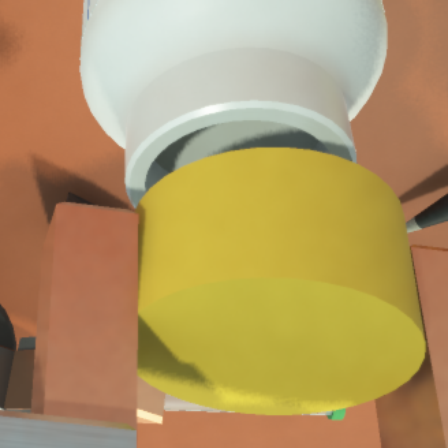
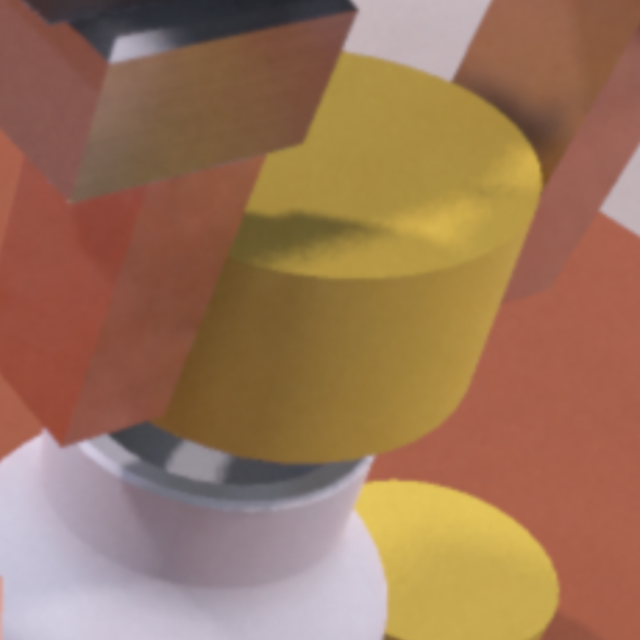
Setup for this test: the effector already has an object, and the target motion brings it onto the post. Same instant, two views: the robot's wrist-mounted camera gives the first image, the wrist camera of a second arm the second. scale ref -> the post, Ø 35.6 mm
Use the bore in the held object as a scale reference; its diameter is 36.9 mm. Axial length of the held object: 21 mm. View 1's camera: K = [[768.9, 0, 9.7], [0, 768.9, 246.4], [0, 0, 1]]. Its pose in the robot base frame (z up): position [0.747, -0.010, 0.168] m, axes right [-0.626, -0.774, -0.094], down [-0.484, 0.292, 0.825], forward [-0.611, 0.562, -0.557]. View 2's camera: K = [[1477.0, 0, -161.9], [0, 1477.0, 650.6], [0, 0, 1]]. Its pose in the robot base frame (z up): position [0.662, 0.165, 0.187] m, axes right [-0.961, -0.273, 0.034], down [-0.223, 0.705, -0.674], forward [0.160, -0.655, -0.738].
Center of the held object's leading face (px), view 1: (260, 233)
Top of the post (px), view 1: (237, 183)
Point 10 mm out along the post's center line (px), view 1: (241, 234)
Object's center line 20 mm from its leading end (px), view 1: (264, 347)
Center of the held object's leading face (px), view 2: (271, 336)
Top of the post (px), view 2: (215, 396)
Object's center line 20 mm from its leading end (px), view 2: (313, 165)
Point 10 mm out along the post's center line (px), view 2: (236, 319)
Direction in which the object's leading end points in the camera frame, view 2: [0.02, 0.65, 0.76]
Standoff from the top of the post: 7.8 mm
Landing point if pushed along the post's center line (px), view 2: (253, 396)
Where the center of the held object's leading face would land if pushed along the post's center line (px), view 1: (256, 194)
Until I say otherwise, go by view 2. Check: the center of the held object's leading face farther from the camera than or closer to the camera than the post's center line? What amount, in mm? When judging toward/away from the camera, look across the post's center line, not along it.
Farther, 1.7 mm
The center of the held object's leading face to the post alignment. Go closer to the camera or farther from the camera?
Closer
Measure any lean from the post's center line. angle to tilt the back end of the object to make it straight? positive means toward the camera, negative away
-2.7°
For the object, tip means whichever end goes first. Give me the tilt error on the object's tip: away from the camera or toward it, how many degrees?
Away from the camera, 2.7°
